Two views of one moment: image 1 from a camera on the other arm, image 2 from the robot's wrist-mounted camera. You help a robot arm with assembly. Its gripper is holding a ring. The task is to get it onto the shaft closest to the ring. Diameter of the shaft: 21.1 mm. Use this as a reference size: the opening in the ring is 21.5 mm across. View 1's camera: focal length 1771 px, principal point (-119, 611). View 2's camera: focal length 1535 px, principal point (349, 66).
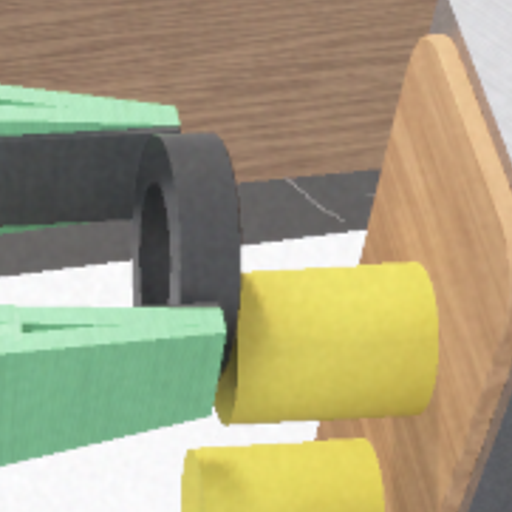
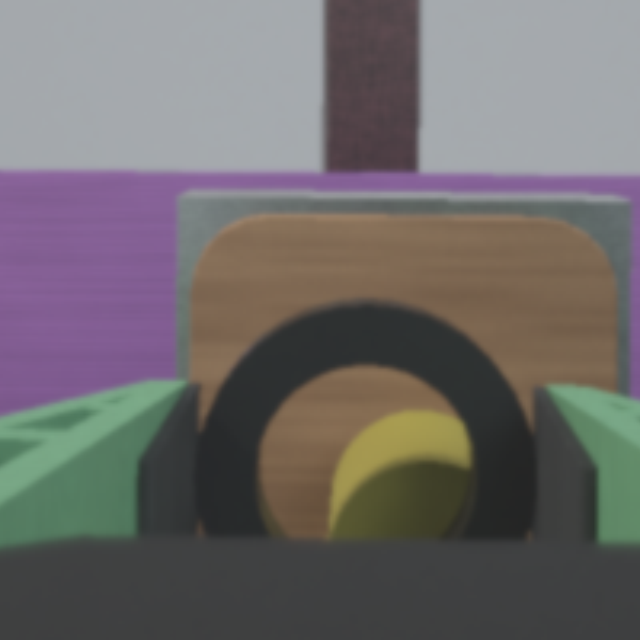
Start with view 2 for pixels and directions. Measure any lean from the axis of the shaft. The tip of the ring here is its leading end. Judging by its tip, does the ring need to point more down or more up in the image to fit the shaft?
up
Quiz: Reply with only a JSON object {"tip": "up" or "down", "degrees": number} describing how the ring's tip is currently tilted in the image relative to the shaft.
{"tip": "down", "degrees": 1.9}
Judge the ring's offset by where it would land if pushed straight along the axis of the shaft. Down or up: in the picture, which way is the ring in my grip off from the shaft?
up
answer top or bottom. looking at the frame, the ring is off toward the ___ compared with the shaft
top
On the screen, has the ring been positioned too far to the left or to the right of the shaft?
It has been positioned too far to the left.
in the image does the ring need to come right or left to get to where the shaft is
right
